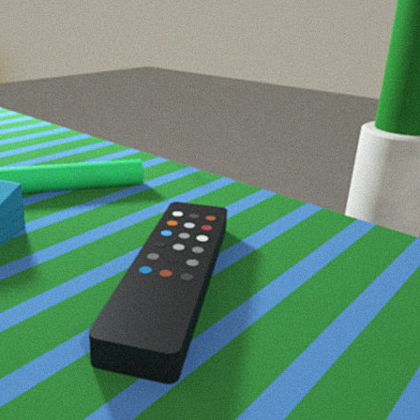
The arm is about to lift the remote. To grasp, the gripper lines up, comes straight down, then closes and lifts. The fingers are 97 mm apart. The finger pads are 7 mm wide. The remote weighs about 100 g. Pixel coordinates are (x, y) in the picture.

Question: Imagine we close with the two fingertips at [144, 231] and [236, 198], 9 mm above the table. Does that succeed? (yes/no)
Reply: no
